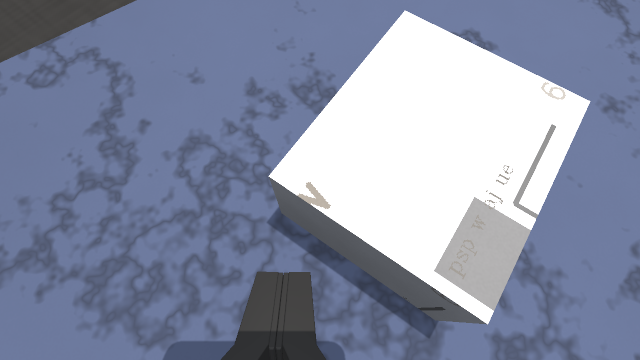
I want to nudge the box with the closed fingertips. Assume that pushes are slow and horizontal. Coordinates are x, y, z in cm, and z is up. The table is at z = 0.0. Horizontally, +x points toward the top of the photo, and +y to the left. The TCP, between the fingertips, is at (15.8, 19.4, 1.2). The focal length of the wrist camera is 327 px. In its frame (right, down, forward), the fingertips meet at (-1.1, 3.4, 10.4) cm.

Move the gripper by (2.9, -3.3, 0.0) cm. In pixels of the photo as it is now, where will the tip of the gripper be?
(383, 200)

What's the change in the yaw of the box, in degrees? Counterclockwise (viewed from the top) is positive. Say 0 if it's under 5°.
0

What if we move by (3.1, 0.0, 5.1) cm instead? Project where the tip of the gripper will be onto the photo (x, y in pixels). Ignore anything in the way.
(268, 110)

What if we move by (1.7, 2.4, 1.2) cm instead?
(203, 225)
